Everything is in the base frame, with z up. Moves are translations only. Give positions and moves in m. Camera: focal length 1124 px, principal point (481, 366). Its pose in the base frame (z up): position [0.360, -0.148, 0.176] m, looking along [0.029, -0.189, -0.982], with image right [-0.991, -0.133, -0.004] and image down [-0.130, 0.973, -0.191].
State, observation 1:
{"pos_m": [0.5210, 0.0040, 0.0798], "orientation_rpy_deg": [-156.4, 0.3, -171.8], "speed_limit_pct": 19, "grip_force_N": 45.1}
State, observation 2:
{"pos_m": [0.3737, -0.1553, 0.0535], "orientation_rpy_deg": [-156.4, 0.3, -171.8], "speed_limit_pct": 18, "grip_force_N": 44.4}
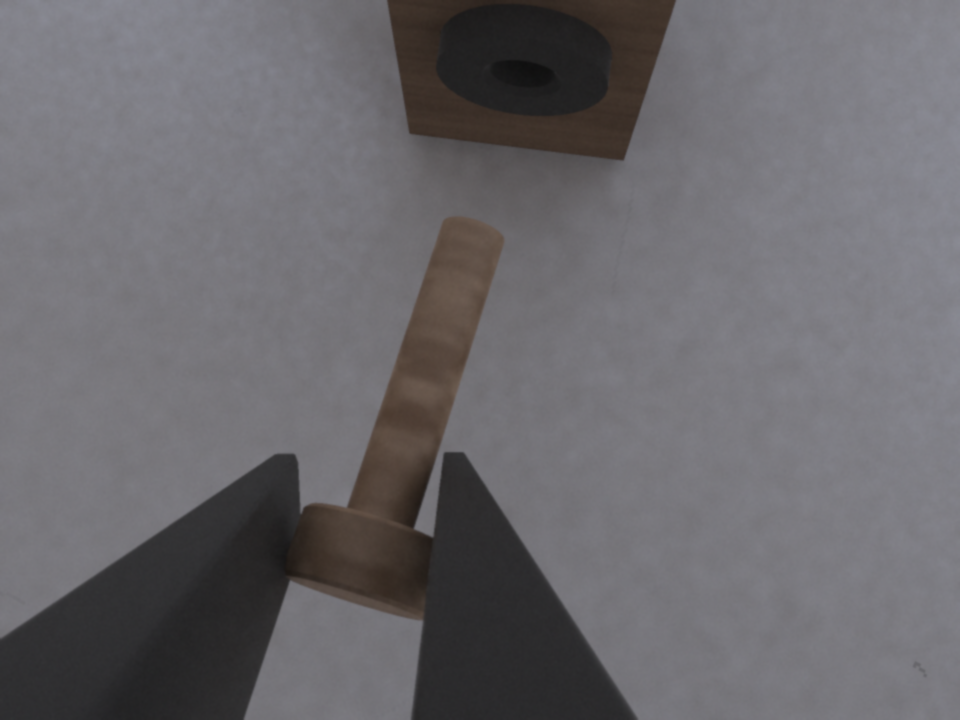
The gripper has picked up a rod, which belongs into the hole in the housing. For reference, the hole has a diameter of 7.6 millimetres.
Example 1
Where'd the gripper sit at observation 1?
[0.5210, 0.0040, 0.0798]
